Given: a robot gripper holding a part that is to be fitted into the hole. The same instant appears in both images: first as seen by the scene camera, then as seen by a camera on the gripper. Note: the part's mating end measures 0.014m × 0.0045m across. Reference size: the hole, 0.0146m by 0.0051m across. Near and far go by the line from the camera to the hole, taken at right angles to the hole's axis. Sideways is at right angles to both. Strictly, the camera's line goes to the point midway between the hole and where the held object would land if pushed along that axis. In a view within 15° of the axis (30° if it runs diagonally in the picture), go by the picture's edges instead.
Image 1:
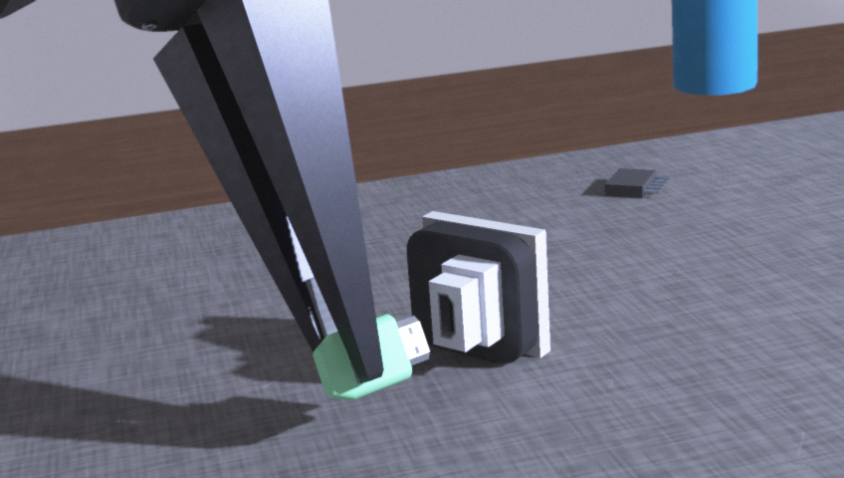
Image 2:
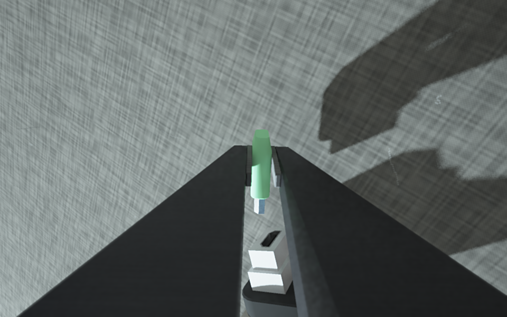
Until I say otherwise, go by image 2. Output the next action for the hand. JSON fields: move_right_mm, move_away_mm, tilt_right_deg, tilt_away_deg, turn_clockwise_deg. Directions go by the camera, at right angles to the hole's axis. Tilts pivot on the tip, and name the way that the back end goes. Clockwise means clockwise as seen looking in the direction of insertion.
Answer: {"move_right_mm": 1.7, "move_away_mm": -1.0, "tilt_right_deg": -14, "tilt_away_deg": 9, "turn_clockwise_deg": 26}
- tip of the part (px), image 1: (421, 337)
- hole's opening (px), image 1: (447, 316)
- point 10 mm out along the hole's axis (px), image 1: (428, 328)
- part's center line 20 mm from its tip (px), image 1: (367, 357)
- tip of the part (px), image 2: (258, 206)
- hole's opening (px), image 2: (270, 238)
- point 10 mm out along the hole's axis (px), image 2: (265, 219)
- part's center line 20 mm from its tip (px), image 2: (260, 167)
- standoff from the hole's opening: 0.0165 m
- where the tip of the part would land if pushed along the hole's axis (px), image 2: (266, 238)
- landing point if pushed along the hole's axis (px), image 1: (452, 317)
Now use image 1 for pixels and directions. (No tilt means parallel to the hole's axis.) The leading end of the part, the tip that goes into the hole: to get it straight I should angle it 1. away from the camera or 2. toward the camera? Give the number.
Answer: 1
